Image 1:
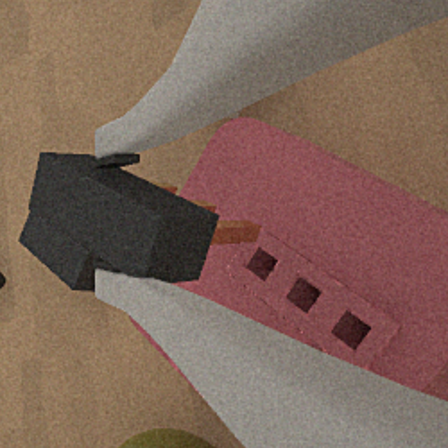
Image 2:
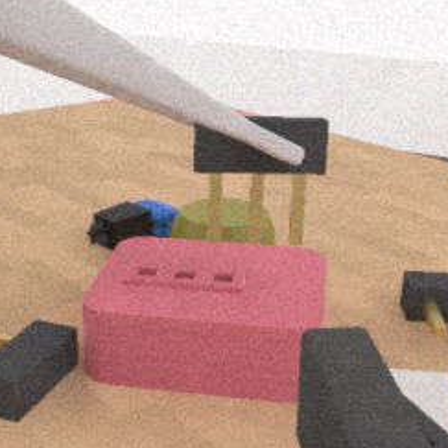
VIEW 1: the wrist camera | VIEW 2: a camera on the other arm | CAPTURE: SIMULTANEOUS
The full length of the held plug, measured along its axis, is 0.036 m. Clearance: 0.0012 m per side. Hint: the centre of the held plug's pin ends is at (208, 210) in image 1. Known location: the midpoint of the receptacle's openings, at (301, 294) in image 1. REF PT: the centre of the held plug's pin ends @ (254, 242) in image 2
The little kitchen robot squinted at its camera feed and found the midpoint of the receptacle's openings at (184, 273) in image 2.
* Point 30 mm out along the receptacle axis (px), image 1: (221, 287)
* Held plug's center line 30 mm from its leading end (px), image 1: (109, 211)
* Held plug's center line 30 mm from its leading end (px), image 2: (259, 140)
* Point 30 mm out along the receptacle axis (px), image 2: (186, 181)
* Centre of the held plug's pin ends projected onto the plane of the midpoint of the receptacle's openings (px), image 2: (251, 287)
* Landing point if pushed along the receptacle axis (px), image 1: (244, 218)

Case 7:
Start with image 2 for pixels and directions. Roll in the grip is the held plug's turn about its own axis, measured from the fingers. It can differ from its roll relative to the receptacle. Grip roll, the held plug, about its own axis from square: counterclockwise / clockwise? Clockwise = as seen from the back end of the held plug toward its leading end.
Clockwise

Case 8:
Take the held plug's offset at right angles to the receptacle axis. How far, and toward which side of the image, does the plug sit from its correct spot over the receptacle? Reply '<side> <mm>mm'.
right 21mm

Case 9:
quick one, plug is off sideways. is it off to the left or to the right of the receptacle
to the right

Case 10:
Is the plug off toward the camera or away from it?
toward

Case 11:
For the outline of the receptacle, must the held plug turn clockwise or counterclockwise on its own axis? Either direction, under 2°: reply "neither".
Clockwise

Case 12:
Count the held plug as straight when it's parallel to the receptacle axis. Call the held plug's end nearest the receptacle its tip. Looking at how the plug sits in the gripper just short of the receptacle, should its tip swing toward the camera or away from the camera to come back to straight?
Its tip should swing 9° away from the camera.

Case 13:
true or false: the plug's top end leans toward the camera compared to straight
false

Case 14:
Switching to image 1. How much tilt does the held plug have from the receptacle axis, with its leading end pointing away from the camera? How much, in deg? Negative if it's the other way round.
-3

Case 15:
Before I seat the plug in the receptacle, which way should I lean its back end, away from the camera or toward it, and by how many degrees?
Toward the camera, by 3 degrees.
